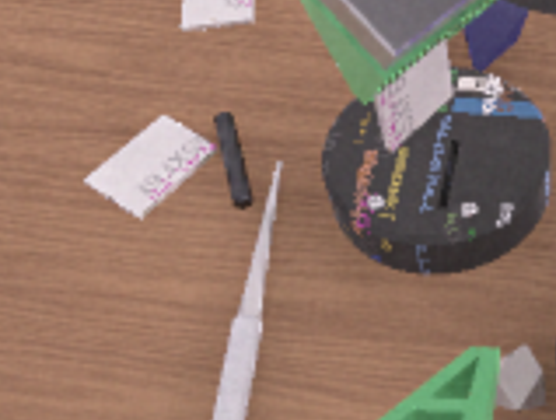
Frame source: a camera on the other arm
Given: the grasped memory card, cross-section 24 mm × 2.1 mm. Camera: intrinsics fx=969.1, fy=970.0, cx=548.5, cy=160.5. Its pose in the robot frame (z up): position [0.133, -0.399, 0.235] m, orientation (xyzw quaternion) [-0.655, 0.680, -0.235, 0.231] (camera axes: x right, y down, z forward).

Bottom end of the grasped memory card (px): (420, 121)
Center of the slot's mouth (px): (449, 173)
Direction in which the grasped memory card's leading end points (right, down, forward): [0.01, 0.59, 0.80]
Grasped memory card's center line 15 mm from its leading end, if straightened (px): (413, 82)
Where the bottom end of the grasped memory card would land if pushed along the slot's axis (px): (430, 181)

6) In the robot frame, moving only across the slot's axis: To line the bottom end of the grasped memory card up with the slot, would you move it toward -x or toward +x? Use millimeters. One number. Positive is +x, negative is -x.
2.5

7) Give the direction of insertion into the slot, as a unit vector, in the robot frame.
[0.00, 0.00, -1.00]

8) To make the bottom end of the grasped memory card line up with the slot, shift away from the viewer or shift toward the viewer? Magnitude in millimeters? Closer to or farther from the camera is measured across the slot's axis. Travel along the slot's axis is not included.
Away, 1.7 mm

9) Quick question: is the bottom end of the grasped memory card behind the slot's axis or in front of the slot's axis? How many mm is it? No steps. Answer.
In front, 1.7 mm

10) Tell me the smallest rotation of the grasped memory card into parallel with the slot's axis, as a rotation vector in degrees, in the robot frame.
[0, 2, 0]

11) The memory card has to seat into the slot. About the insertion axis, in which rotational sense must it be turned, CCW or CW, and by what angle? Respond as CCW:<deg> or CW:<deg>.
CCW:32

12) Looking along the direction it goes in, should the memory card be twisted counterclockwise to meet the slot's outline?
Yes.
